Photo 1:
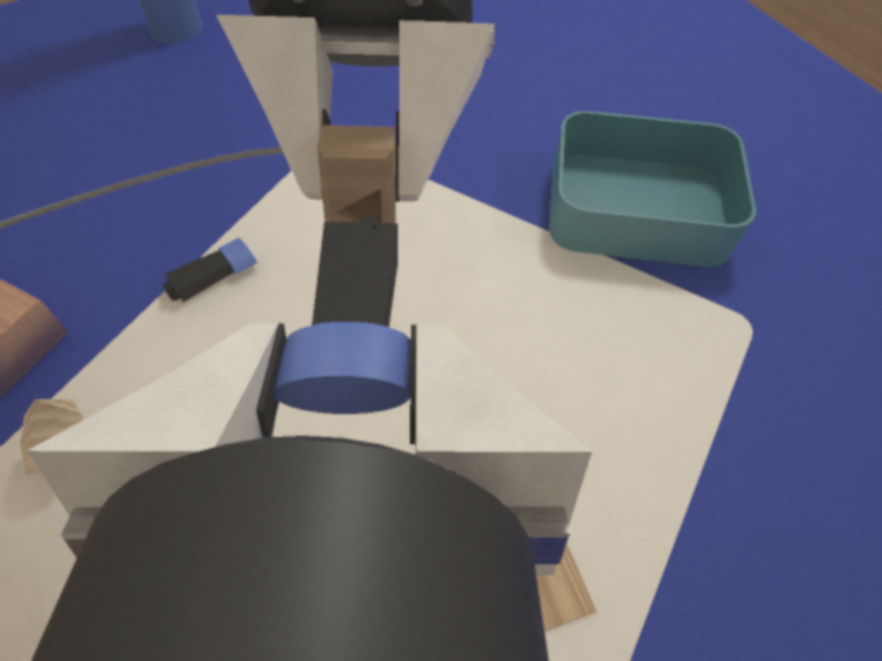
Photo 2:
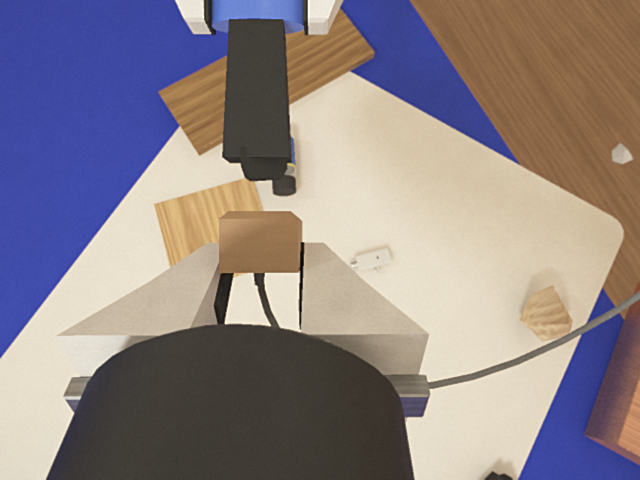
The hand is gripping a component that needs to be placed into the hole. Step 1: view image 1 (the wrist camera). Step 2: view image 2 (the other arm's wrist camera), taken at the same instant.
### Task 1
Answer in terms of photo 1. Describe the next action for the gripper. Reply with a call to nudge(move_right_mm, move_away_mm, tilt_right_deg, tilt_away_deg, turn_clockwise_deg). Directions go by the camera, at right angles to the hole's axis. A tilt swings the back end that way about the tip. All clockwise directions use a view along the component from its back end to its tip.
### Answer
nudge(0.0, 0.0, 0, 0, 0)
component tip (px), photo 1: [363, 231]
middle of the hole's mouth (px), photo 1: [365, 212]
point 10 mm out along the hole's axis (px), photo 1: [363, 230]
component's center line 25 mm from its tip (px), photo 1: [357, 281]
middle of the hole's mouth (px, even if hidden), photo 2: [258, 213]
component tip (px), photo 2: [258, 179]
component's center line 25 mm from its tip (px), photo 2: [258, 102]
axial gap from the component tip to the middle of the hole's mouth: 10.9 mm
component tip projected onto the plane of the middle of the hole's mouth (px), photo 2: [258, 213]
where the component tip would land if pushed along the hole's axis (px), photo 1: [365, 212]
